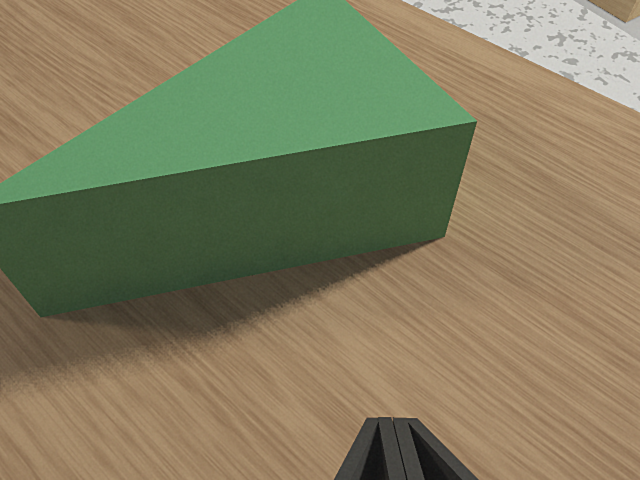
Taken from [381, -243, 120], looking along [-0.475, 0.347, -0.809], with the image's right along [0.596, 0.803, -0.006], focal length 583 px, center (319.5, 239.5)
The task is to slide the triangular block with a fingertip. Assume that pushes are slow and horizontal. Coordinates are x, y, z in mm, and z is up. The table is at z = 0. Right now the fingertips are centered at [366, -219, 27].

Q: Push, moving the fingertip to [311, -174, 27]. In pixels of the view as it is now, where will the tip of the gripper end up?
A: [383, 135]

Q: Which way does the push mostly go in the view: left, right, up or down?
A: up

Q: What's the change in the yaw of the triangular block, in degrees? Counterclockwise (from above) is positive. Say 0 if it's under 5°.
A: 21
